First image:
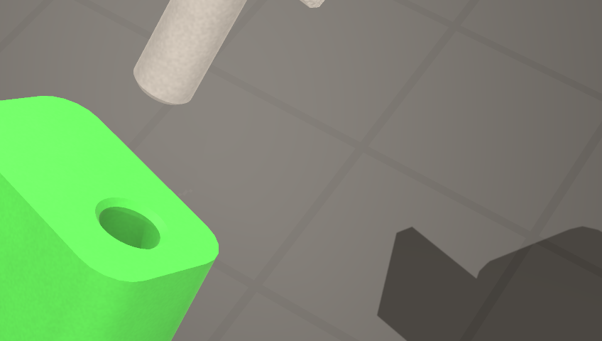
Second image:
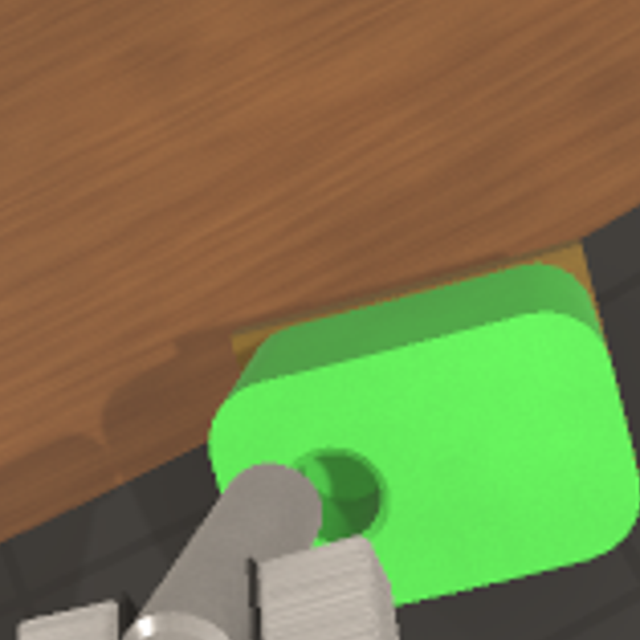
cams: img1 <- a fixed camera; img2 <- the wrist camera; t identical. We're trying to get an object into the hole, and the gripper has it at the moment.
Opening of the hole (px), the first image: (132,222)
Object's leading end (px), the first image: (160,88)
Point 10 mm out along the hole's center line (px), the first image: (151,184)
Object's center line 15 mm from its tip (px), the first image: (195,23)
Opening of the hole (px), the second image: (332,501)
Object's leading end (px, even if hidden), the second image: (274,506)
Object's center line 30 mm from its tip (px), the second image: (215,609)
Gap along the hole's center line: 34.8 mm
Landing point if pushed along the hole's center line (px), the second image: (309,424)
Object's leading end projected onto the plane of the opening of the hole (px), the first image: (90,233)
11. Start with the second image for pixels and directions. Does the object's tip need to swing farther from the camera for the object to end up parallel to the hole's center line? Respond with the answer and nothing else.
Yes
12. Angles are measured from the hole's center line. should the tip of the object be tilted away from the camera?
yes
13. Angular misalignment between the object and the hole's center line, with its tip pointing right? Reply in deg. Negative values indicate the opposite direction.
3
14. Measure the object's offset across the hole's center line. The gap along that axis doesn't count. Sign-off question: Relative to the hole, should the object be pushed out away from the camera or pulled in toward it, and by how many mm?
Out away from the camera, 9.6 mm
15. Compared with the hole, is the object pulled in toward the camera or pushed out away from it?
Pulled in
